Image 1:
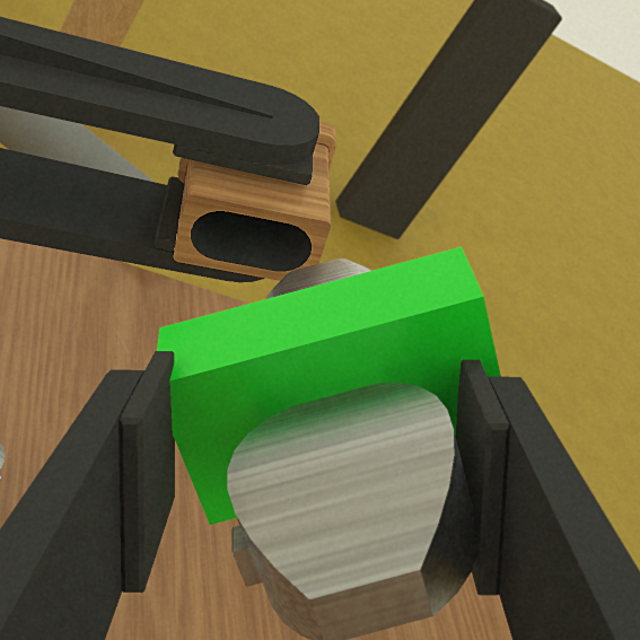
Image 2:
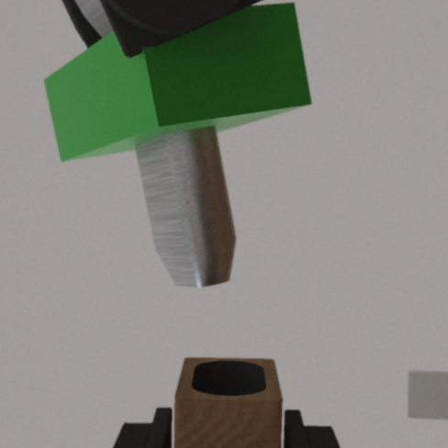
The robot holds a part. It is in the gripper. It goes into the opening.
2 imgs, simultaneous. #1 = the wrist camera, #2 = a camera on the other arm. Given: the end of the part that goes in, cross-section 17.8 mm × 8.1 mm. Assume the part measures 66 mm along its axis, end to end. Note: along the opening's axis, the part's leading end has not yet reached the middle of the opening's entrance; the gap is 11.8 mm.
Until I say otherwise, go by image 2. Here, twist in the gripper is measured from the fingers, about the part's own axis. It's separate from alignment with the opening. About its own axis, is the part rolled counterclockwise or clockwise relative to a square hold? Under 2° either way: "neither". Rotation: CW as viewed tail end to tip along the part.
Counterclockwise
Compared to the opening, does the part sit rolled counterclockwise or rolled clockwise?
Counterclockwise
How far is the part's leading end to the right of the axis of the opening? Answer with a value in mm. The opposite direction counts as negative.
-4.1
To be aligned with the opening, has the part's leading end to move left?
No
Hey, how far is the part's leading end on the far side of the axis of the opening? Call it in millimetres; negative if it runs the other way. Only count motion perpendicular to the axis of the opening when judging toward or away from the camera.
10.1
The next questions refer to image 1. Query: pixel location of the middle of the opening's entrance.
[251, 242]
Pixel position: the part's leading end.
[319, 279]
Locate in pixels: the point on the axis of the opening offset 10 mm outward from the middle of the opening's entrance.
[249, 281]
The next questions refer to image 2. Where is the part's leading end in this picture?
[202, 282]
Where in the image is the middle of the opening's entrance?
[229, 376]
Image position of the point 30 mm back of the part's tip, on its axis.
[163, 81]
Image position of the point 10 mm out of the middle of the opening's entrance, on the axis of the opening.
[230, 306]
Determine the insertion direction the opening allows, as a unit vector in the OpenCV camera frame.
[-0.02, 0.99, 0.13]
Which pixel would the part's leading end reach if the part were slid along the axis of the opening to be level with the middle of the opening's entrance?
[201, 359]
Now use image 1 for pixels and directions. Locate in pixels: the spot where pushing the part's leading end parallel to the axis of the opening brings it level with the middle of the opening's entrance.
[318, 233]
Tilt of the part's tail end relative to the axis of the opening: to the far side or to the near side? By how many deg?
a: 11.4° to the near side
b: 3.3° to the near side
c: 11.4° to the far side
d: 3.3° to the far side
a
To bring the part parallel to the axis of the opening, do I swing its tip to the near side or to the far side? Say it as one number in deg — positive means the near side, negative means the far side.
11.4
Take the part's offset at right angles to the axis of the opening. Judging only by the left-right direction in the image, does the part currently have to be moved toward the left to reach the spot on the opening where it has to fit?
Yes
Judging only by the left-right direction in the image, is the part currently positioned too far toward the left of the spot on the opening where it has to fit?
No
